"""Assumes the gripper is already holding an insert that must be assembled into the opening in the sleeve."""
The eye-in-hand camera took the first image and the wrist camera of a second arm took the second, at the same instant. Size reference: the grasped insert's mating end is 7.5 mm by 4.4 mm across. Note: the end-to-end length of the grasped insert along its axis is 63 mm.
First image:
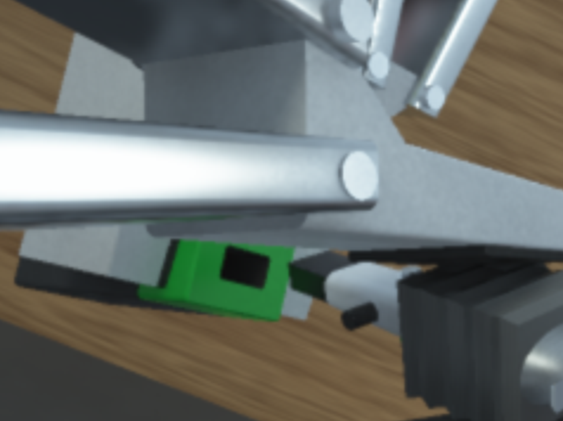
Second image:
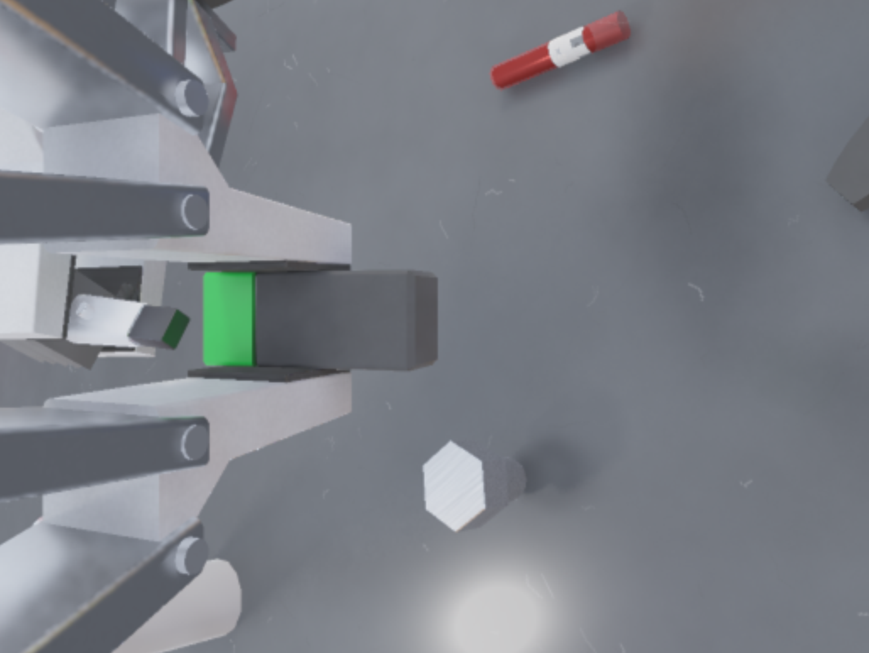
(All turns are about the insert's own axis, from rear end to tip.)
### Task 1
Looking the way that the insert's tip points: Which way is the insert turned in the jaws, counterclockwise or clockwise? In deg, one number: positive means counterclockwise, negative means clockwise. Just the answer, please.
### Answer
18
